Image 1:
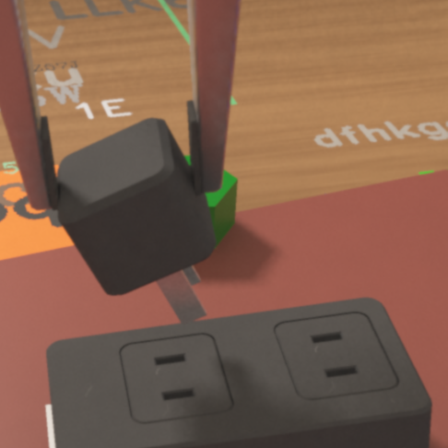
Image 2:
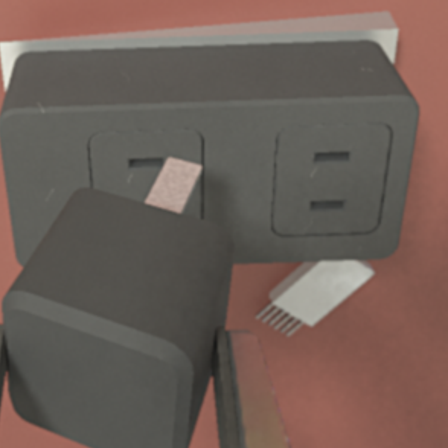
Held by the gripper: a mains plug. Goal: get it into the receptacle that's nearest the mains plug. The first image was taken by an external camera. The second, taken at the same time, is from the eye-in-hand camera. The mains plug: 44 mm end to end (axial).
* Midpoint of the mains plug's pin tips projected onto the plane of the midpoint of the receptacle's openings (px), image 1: (195, 345)
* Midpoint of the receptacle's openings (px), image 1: (174, 376)
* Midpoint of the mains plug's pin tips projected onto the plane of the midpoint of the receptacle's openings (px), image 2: (179, 147)

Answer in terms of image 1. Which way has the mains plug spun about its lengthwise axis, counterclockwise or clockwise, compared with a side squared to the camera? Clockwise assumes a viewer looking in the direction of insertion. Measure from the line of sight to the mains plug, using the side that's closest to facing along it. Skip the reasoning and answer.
Clockwise
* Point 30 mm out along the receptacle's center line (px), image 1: (165, 273)

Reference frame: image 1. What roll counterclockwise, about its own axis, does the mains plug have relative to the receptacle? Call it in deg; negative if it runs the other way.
-4

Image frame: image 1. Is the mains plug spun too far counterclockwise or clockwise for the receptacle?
Clockwise
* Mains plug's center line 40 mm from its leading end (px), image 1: (117, 176)
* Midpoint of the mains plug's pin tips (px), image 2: (183, 190)

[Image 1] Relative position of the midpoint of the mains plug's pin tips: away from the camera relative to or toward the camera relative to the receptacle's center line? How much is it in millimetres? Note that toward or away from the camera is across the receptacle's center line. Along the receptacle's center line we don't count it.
Away, 11 mm

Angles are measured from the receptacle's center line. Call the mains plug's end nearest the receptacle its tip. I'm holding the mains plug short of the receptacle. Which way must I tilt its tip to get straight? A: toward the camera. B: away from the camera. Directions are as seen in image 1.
A
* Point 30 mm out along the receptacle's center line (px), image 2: (151, 304)
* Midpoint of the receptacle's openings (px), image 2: (147, 188)
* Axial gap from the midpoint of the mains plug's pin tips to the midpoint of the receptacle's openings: 13 mm
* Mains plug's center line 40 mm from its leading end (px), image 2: (99, 370)
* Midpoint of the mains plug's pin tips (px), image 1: (192, 302)
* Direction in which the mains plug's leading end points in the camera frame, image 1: [0.46, 0.73, 0.50]

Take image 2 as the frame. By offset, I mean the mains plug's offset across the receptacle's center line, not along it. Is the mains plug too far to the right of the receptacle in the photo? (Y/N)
Y
